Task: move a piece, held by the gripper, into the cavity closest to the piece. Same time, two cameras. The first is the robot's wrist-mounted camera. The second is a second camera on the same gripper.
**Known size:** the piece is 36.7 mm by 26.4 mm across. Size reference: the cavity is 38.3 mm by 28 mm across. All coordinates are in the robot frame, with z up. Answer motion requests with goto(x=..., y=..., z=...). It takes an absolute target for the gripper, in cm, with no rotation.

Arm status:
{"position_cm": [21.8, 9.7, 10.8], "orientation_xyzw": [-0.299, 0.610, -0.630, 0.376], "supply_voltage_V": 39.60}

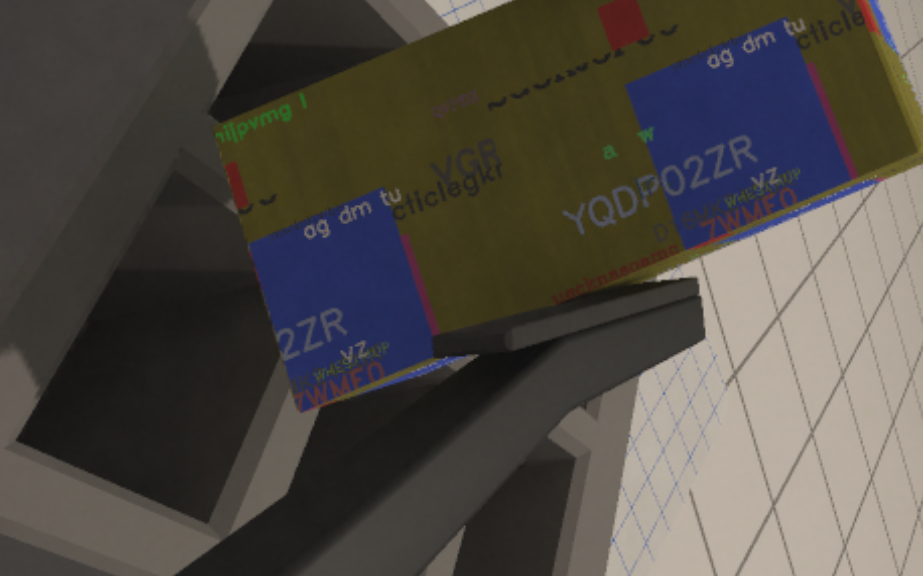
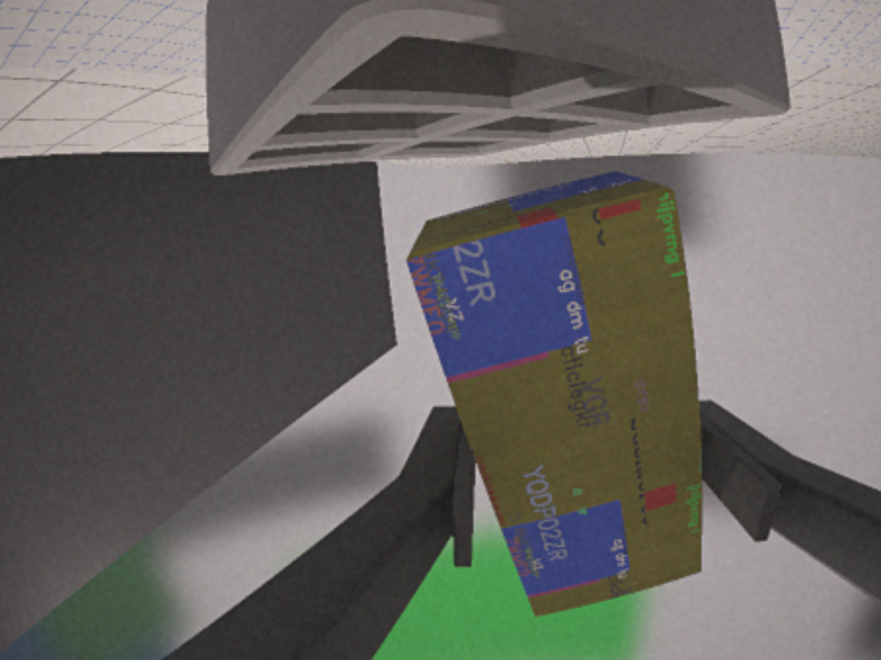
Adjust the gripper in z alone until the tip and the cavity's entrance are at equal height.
goto(x=21.8, y=9.7, z=8.9)
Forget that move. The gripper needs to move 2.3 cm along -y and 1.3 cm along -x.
goto(x=20.5, y=7.4, z=10.8)
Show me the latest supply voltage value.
39.60 V
